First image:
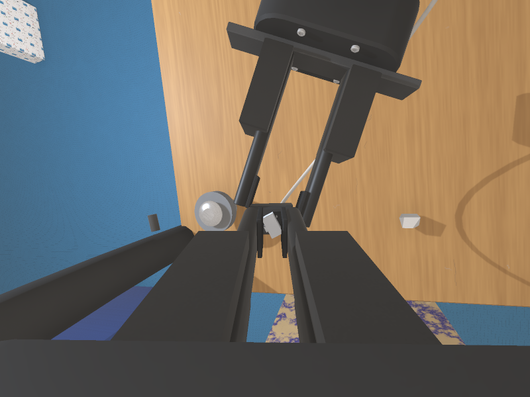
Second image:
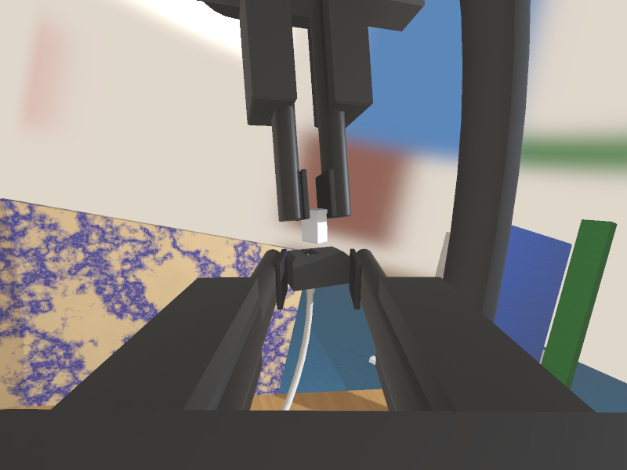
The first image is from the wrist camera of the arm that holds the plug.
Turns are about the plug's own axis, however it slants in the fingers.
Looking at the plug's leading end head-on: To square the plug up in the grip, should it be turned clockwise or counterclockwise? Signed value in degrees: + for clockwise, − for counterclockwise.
-27.8
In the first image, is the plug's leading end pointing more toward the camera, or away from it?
away
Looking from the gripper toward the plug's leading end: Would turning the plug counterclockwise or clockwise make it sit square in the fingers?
clockwise
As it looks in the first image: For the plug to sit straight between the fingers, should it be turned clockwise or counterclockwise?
clockwise
